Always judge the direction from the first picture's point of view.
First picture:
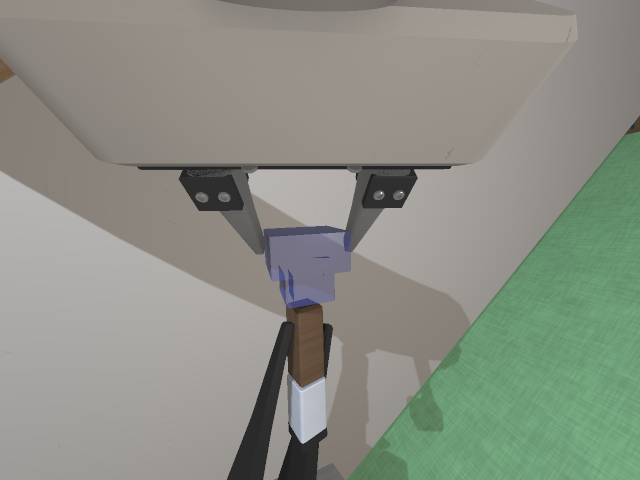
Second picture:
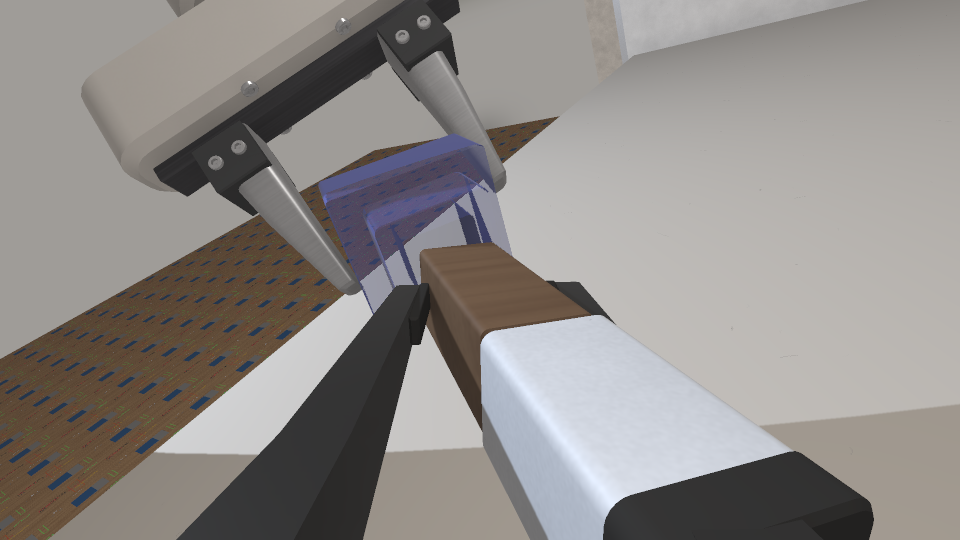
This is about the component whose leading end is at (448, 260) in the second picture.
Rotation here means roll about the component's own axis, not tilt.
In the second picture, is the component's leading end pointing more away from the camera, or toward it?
toward
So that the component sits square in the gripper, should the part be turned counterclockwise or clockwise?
clockwise
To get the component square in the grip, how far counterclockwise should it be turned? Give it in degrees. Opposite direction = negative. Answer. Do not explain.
-14.8
